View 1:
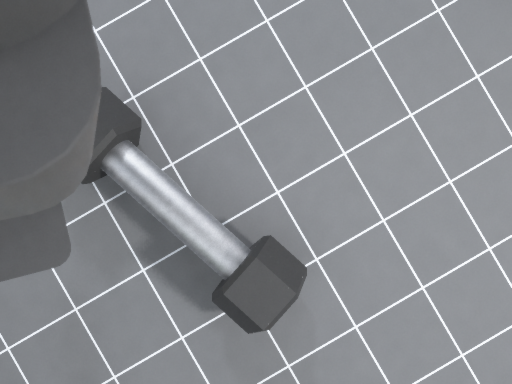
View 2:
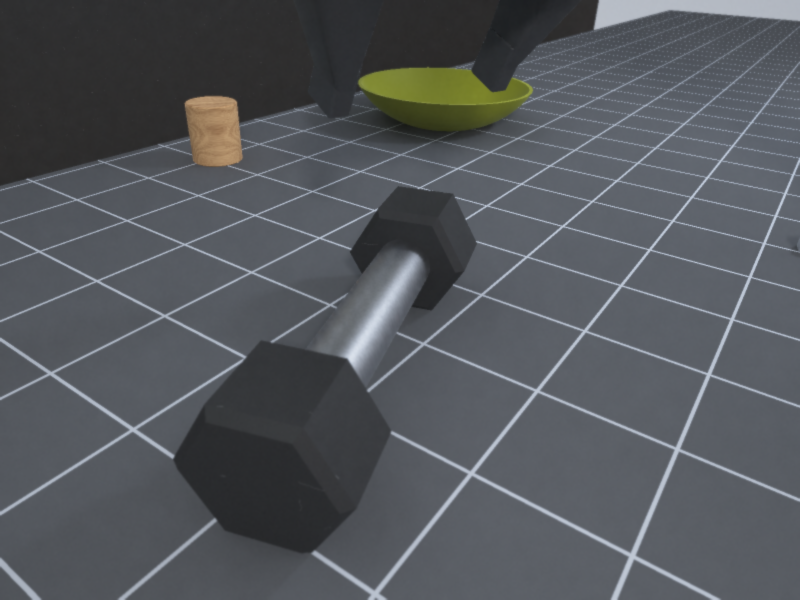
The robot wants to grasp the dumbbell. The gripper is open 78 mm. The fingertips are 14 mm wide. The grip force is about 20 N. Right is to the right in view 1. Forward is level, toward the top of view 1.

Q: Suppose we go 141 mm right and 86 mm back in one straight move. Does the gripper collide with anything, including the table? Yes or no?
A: No
